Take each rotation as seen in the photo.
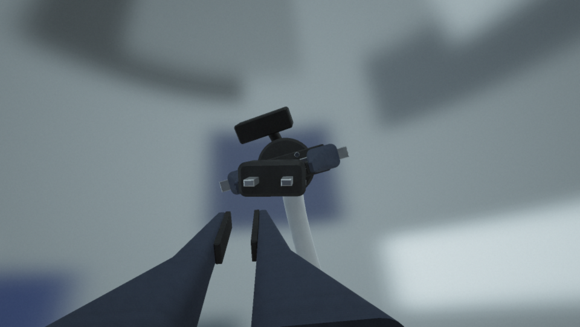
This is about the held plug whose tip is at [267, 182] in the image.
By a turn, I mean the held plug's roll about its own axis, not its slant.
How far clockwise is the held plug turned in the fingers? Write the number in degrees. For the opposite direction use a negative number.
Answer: 15
